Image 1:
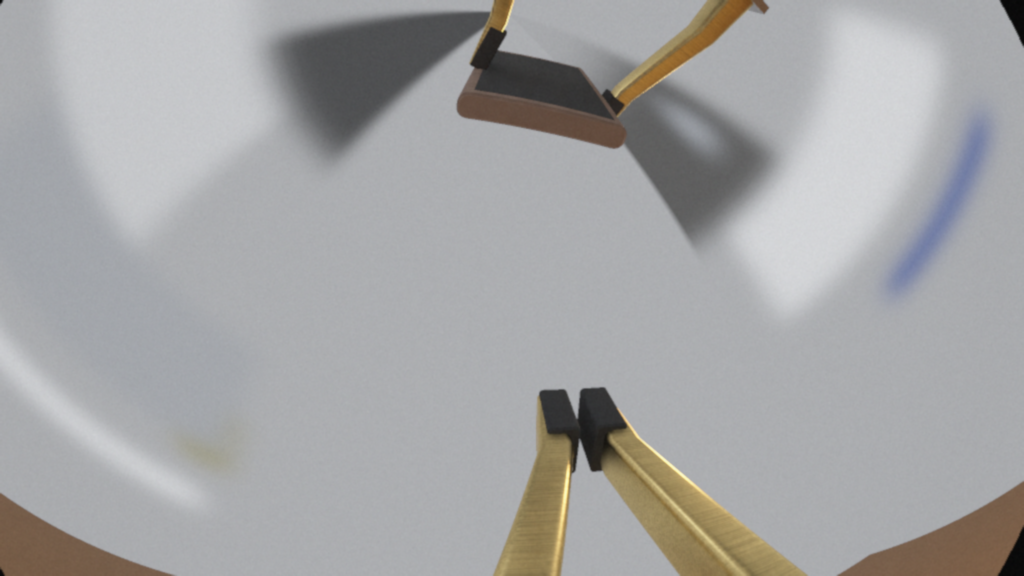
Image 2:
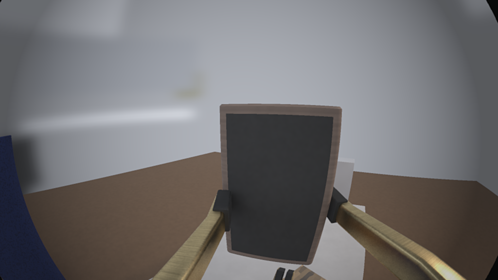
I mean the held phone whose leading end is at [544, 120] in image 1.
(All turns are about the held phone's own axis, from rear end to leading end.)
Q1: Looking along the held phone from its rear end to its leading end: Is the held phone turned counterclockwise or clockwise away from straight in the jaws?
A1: clockwise
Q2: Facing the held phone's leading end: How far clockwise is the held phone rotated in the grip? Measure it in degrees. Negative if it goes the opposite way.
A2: -18
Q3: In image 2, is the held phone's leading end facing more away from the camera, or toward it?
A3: away
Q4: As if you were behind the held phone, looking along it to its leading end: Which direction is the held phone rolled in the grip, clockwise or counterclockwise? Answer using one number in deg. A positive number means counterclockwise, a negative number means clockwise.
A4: -18
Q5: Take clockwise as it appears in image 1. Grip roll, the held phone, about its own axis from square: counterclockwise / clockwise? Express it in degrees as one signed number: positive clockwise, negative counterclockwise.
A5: -18
